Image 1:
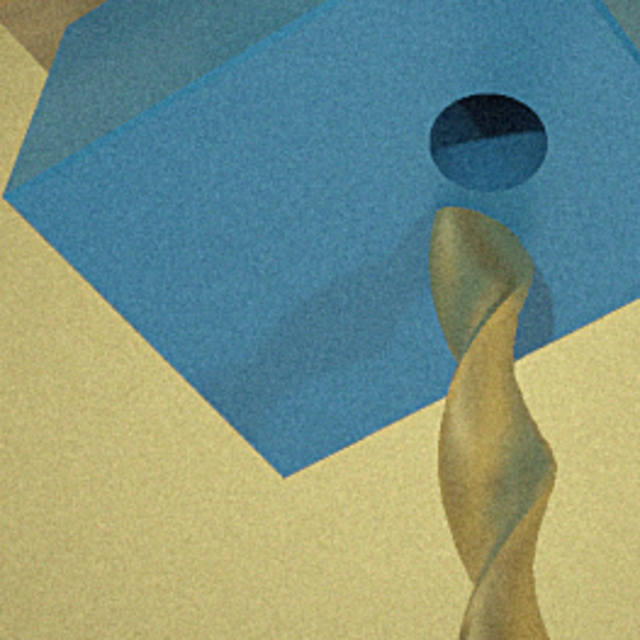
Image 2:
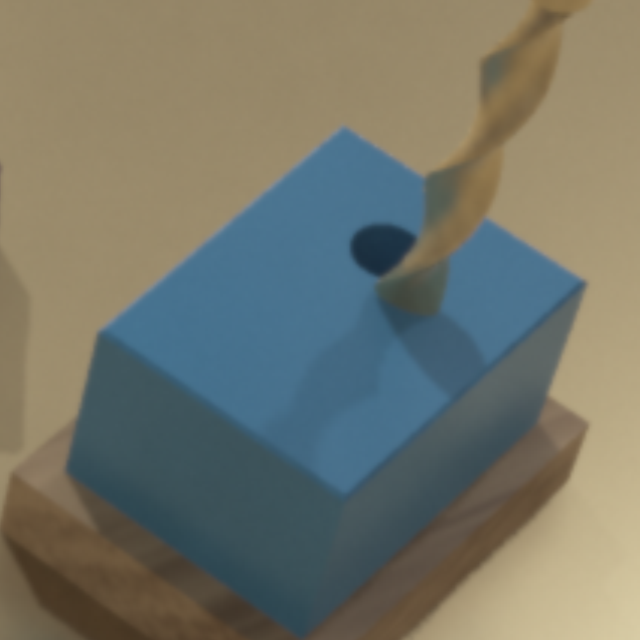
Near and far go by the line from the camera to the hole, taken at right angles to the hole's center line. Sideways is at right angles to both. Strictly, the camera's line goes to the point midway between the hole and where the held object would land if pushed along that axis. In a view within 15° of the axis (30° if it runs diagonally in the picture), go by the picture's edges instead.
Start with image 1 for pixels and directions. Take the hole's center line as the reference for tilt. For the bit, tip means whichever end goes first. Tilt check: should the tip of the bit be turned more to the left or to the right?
right
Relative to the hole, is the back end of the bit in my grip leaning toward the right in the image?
Yes
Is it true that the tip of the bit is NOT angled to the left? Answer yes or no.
no
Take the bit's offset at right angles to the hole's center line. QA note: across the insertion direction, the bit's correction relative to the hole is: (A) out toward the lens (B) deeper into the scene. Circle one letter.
A
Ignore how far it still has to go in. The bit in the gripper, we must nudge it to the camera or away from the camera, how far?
To the camera, 7.7 mm.
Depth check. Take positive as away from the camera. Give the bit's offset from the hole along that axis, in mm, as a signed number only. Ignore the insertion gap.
+7.7
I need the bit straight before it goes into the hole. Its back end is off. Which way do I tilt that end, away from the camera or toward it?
Toward the camera.
